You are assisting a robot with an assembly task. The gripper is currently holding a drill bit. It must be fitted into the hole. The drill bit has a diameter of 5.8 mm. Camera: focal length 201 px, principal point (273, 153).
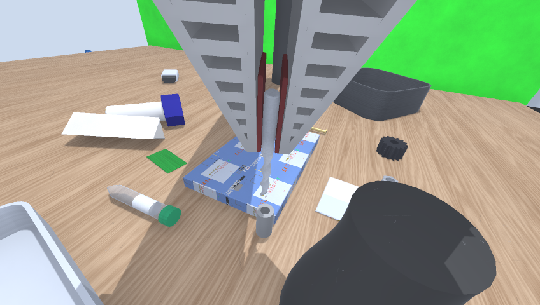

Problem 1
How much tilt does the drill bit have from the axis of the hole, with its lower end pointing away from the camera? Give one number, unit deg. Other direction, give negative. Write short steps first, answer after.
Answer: If it were straight, the drill bit would be seen about 44° from end-on
It's seen about 28° from end-on
Its top leans 44 - 28 = 16° toward the camera, so its lower end points away from the camera
Answer: 16
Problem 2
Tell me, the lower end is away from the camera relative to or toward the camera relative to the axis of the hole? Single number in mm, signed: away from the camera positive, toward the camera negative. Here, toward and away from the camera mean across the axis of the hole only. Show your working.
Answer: Lower end at (263, 192), hole at (265, 210)
Gap along the axis ≈ 12.8 mm
Pushed straight in, it lands at (263, 206)
Its miss has a component of 3.9 px away from the camera
Scale that way ≈ 1.21 px/mm
Offset = 3.9 / 1.21 = 3.2 mm
Answer: 3.2
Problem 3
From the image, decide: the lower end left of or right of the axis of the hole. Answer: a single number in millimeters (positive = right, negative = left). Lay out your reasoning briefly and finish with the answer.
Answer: Lower end at (263, 192), hole at (265, 210)
Gap along the axis ≈ 12.8 mm
Pushed straight in, it lands at (263, 206)
Its miss has a component of 2.4 px left
Scale that way ≈ 1.52 px/mm
Offset = 2.4 / 1.52 = 1.6 mm
Answer: -1.6
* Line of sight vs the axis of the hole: 39°
